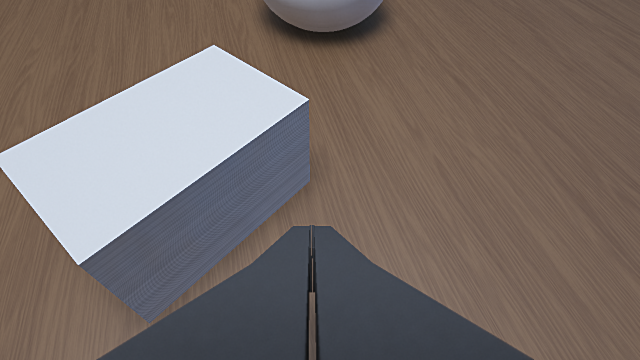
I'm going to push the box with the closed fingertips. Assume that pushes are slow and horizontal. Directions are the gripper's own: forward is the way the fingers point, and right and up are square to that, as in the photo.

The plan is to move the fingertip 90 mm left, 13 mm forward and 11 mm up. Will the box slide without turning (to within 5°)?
No.

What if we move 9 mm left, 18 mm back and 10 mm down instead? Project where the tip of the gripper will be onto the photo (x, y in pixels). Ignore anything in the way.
[287, 288]

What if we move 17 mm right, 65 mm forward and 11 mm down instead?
[340, 220]
